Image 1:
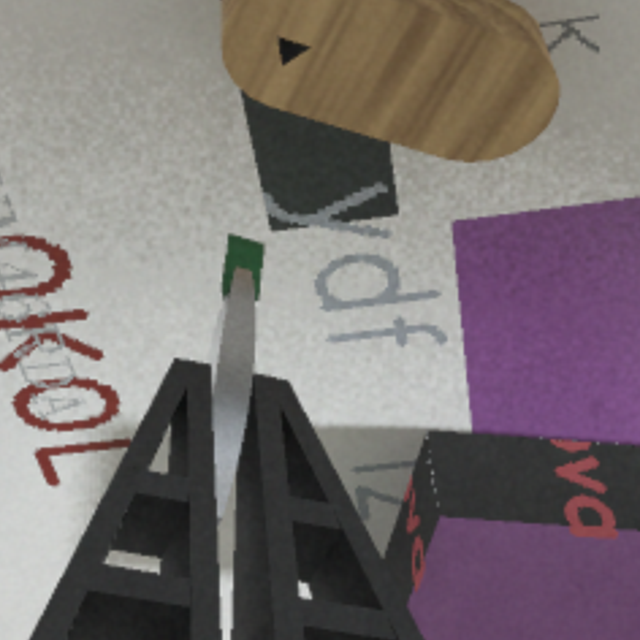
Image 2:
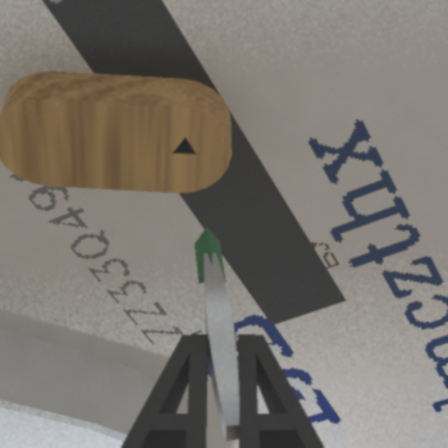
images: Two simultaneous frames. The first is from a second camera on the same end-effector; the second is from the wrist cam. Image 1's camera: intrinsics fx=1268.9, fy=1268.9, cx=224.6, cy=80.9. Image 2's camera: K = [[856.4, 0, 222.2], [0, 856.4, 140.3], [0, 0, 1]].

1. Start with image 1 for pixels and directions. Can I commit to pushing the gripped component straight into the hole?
No. Swing the gripped component's tail end 5.5° to the right and 2.4° away from the viewer, pivoting on its tip. Turn it 4.1° clockwise, as seen from its tail end. Move the gripped component 5.7 mm to the right and 3.4 mm toward the viewer. Then slide it straight in.
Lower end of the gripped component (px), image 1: (243, 245)
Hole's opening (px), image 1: (290, 50)
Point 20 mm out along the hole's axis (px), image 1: (298, 167)
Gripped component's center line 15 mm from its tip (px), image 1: (228, 362)
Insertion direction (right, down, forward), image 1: [0.00, -0.60, 0.80]
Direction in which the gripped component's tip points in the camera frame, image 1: [0.10, -0.57, 0.82]
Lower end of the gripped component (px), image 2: (206, 236)
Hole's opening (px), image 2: (184, 148)
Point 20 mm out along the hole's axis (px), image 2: (180, 229)
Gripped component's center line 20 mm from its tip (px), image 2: (221, 350)
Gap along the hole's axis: 27.1 mm
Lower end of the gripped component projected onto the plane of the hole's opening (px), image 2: (209, 123)
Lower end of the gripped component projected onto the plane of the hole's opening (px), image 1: (240, 76)

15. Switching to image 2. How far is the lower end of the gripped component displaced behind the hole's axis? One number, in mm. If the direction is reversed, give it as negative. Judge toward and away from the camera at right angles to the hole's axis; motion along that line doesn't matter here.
-5.3
